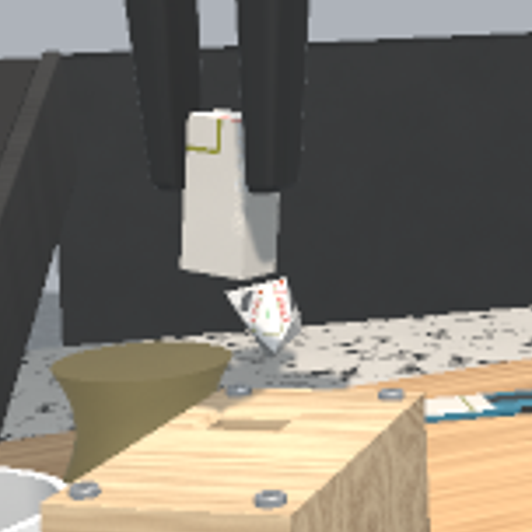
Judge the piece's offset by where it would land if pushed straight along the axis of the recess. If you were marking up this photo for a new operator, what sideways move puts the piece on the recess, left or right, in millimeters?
Right, 2.3 mm

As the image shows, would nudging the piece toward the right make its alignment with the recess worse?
No

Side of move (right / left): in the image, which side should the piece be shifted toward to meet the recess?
Right

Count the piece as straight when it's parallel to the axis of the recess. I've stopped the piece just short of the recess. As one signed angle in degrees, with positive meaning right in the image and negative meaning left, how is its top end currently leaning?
5.7°

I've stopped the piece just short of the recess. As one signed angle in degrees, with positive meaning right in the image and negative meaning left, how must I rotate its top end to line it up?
-5.7°
